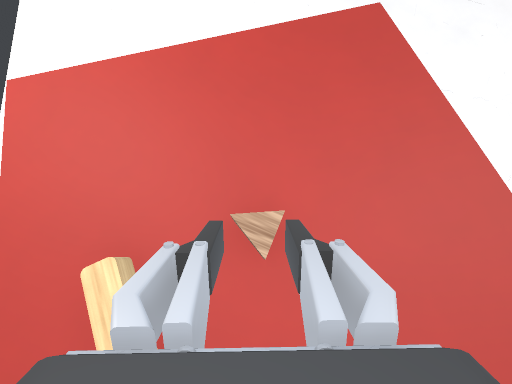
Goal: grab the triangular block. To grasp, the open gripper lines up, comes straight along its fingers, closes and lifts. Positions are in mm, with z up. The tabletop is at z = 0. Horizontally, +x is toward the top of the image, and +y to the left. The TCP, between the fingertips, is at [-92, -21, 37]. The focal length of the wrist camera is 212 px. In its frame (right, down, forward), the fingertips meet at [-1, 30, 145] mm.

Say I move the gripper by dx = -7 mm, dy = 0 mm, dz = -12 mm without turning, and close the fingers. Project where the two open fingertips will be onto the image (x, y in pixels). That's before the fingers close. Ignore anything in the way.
[225, 247] and [283, 246]

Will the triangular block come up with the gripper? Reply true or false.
false

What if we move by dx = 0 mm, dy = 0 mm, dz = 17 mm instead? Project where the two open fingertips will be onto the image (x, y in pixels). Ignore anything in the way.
[219, 233] and [288, 232]

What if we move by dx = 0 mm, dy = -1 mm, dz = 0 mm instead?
[224, 236] and [286, 235]

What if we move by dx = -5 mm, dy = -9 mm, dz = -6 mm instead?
[237, 243] and [296, 243]

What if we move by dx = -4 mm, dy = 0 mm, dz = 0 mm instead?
[223, 242] and [285, 241]
